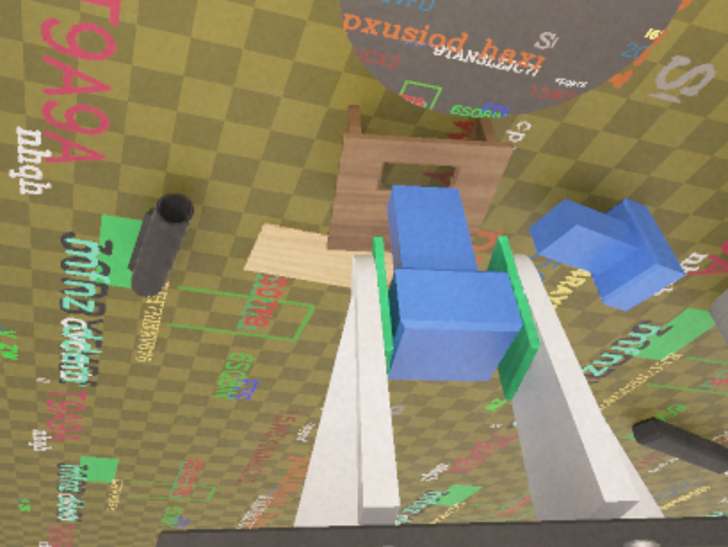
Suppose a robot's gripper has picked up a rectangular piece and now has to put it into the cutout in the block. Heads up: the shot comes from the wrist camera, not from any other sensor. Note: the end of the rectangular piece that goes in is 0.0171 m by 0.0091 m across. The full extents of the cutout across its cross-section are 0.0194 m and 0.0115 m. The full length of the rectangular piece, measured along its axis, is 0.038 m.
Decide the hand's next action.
It's lined up and straight, so guide it straight in.
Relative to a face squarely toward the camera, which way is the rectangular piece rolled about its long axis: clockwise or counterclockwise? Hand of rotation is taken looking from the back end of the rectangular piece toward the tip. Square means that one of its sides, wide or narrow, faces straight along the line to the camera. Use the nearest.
clockwise
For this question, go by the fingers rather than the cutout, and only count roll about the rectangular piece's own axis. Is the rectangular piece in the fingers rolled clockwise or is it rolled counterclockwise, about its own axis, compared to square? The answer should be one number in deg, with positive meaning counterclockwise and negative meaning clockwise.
-5
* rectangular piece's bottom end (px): x=422, y=198
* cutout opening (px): x=417, y=180
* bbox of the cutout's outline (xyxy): [378, 164, 457, 196]
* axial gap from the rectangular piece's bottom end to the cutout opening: 6.3 mm
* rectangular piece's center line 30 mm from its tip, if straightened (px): x=442, y=316
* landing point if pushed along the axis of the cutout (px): x=418, y=178
